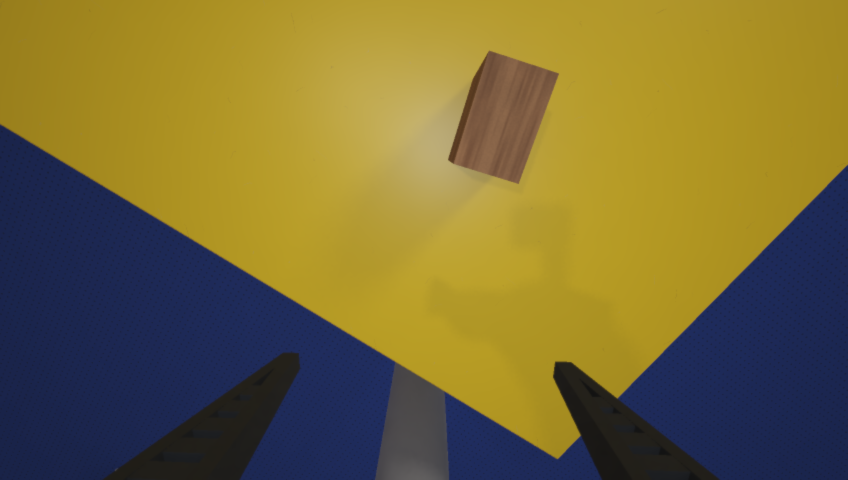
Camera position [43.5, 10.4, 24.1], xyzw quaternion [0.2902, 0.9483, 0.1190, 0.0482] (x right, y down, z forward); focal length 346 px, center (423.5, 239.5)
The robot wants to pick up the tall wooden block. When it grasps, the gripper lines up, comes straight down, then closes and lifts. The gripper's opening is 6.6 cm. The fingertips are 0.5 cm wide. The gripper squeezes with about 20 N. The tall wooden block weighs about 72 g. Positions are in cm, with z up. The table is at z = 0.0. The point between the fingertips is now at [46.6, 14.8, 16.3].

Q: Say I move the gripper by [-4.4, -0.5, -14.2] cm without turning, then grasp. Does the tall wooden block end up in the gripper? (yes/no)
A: no

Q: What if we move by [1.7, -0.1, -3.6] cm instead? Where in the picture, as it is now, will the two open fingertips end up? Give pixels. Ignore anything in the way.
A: [297, 323] and [476, 329]

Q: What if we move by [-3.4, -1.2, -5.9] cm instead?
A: [401, 212] and [565, 216]

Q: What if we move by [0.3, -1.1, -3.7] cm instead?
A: [310, 280] and [494, 286]

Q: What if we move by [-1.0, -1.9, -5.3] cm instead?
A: [337, 232] and [505, 237]

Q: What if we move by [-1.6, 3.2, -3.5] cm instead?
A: [421, 346] and [600, 352]

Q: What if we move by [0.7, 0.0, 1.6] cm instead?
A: [248, 419] and [552, 430]

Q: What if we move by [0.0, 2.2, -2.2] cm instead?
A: [364, 370] and [563, 376]

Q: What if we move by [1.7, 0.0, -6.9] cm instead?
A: [325, 290] and [469, 295]
